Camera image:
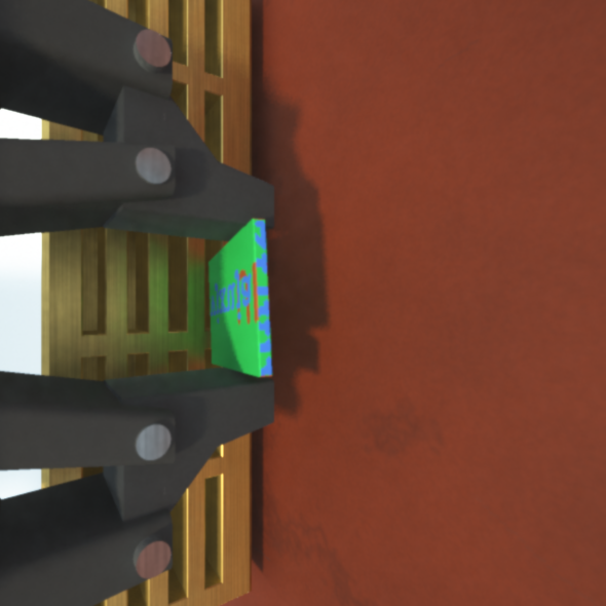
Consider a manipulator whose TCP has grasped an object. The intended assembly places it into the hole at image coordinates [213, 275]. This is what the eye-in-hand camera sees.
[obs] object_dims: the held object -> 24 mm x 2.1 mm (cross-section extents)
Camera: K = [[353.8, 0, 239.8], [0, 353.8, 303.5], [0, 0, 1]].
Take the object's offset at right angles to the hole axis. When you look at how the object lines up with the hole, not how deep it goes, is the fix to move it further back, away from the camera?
Yes
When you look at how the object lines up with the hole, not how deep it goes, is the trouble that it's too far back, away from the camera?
No
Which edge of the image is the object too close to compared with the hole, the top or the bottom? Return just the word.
bottom
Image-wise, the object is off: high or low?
Low
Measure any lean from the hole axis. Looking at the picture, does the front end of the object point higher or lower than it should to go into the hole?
lower
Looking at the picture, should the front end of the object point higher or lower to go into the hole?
higher
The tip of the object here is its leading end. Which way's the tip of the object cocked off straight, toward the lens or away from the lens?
Away
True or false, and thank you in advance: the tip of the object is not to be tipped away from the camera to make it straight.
True
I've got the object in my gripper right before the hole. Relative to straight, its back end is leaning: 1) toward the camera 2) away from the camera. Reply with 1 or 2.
1
